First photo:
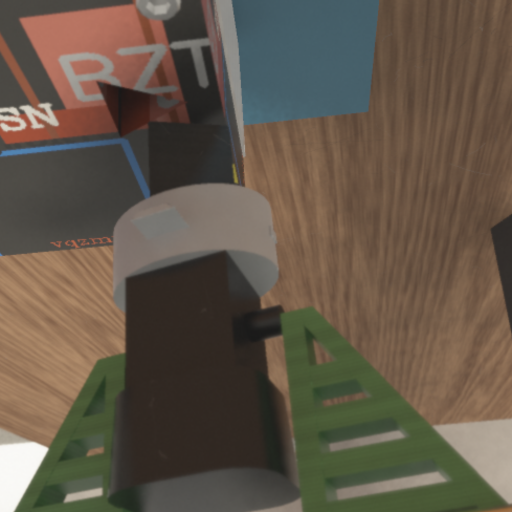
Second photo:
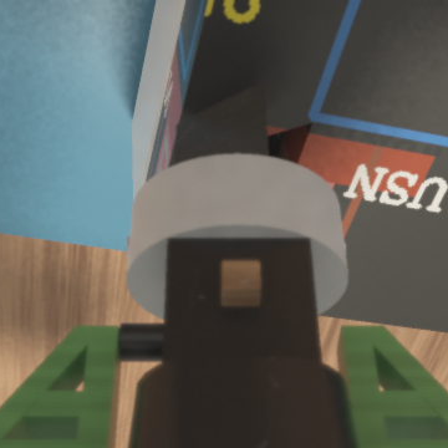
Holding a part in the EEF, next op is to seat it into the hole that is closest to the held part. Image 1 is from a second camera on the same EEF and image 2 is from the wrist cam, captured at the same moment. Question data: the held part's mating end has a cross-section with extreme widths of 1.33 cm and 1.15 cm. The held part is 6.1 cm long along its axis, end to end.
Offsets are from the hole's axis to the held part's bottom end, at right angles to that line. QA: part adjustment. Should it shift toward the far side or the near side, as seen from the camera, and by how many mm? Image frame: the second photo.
Far side, 9.0 mm
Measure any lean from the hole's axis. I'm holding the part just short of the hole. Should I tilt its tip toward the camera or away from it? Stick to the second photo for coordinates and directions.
Away from the camera.
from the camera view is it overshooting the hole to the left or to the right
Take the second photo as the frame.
to the left
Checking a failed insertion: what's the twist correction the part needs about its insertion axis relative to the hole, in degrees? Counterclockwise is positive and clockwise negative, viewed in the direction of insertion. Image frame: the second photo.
-14°
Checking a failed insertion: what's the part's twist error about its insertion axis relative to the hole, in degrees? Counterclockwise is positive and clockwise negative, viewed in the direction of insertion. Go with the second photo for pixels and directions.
14°
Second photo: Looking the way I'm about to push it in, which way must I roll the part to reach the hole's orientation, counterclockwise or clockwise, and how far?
Clockwise, 14°.
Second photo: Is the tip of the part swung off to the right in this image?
Yes.
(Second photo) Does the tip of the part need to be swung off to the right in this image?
No.
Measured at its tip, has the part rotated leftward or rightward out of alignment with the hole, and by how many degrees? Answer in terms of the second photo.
Rightward, 5°
